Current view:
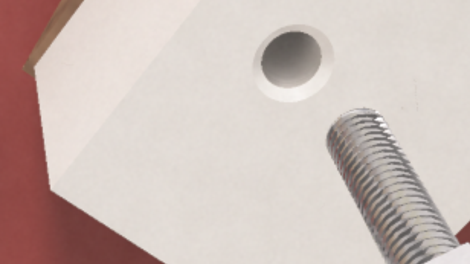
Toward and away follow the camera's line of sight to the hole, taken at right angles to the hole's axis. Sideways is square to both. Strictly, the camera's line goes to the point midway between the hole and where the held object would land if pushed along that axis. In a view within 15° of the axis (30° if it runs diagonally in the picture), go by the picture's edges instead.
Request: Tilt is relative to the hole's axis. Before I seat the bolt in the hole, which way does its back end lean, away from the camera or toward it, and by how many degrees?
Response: Away from the camera, by 8 degrees.

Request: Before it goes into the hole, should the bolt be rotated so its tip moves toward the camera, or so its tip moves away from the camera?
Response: It should be rotated so its tip moves away from the camera.

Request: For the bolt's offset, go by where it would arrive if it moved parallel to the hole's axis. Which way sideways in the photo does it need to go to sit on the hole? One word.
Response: left

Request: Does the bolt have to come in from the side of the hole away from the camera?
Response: Yes

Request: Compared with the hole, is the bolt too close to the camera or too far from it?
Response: Too far
